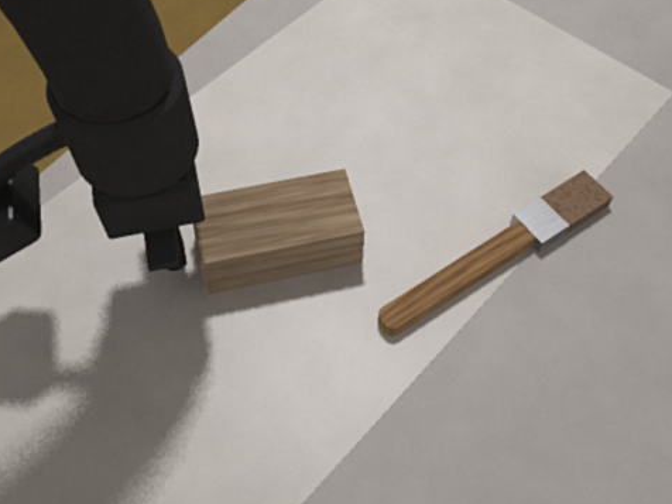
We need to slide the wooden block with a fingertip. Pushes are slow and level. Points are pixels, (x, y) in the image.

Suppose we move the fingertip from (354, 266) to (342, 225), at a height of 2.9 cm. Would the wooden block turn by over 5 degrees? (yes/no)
yes
